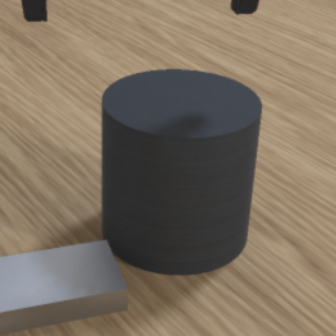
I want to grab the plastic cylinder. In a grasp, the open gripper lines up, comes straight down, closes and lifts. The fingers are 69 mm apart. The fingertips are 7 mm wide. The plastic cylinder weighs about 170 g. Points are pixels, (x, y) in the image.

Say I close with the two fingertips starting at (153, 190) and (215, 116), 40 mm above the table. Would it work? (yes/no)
yes
